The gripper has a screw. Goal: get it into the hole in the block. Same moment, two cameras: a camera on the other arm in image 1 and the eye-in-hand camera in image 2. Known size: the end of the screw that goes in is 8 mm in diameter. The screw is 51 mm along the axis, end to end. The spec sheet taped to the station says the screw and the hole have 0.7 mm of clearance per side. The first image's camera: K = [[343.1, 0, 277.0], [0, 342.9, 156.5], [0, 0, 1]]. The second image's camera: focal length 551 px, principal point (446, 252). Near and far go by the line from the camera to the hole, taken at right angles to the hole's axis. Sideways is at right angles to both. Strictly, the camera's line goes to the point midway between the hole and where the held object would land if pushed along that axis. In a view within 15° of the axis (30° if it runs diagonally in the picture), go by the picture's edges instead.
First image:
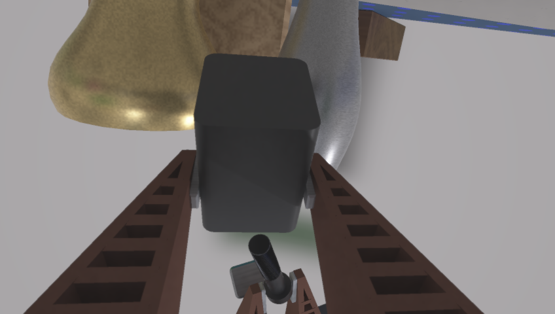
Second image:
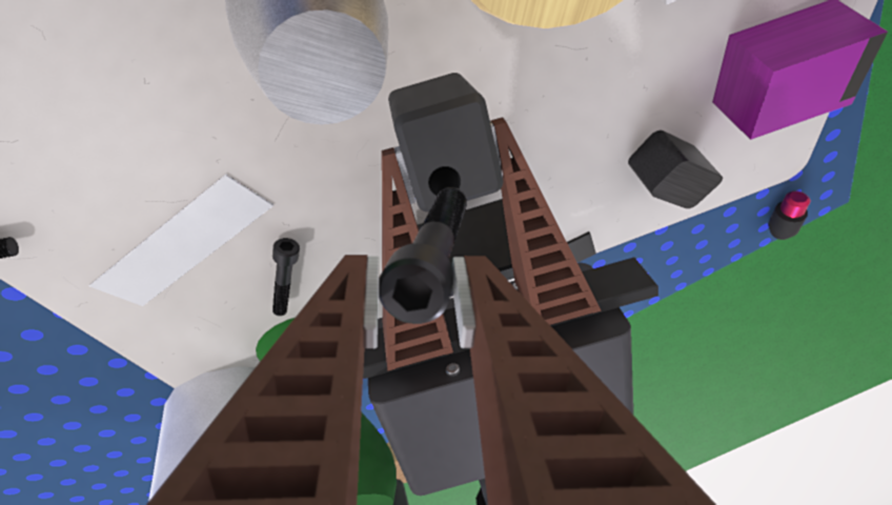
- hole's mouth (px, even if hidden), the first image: (262, 212)
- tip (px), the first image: (259, 244)
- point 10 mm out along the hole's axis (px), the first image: (260, 231)
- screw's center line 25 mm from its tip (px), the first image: (270, 270)
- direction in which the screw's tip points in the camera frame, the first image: [-0.14, -0.61, -0.78]
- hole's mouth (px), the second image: (444, 182)
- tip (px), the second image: (451, 201)
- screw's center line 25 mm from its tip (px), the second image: (436, 238)
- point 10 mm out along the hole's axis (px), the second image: (449, 194)
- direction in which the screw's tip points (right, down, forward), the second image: [0.14, -0.39, 0.91]
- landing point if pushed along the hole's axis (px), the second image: (441, 175)
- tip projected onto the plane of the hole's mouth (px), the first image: (263, 205)
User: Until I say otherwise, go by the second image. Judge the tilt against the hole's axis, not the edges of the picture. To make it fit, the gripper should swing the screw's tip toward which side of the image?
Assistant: Left
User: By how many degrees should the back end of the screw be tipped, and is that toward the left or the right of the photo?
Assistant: 14°, toward the right.
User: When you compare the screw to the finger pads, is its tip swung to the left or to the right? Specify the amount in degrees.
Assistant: 13 degrees right
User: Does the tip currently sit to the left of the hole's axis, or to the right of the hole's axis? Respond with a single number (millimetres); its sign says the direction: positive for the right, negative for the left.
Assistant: -0.1
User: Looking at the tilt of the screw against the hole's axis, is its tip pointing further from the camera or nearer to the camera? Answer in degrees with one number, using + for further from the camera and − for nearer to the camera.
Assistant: 9
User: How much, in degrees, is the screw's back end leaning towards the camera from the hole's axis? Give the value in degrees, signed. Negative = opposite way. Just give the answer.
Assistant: 9
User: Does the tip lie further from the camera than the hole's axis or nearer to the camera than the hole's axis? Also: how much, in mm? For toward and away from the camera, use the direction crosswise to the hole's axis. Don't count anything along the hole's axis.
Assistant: 2.3 mm nearer
